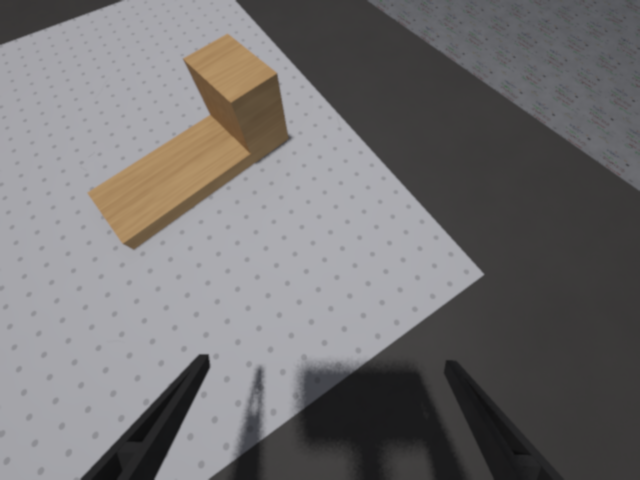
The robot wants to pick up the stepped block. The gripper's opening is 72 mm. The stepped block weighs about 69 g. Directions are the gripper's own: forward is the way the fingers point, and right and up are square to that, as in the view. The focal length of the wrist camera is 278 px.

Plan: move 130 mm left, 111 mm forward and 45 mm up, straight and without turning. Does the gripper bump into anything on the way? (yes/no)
yes

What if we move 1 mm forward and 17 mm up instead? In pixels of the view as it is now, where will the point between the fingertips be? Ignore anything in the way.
(326, 312)

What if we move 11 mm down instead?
(325, 391)

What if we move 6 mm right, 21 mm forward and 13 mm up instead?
(344, 293)

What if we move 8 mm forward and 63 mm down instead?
(324, 476)
